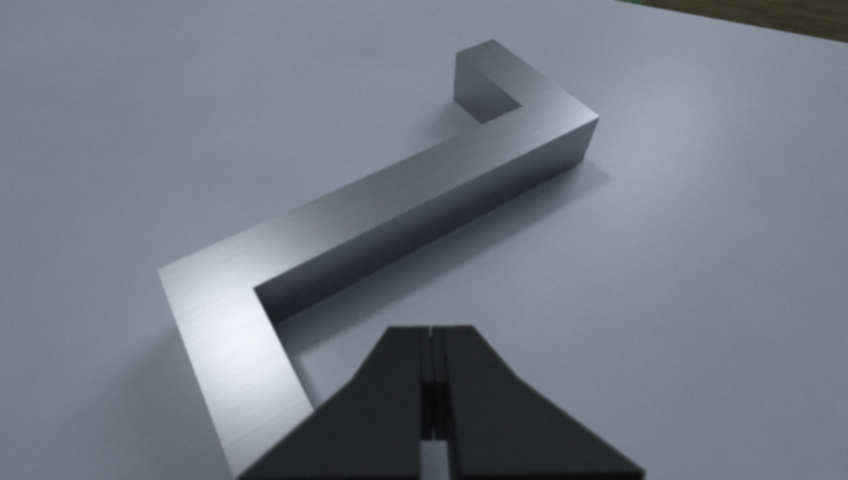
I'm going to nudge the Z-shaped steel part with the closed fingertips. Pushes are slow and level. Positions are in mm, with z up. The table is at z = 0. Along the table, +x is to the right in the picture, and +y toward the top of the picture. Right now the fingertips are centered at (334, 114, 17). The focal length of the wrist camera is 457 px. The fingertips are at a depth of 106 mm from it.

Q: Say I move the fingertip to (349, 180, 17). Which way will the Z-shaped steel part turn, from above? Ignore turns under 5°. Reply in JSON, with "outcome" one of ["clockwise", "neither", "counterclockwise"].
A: {"outcome": "counterclockwise"}
